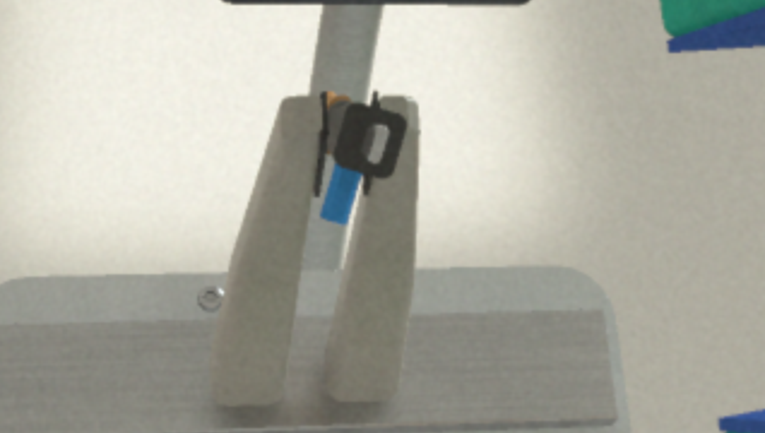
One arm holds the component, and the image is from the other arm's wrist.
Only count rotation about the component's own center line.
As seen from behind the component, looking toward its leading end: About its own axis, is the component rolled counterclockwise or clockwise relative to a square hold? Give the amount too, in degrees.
counterclockwise, 17 deg

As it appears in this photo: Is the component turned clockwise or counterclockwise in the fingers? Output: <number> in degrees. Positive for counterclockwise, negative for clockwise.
-17
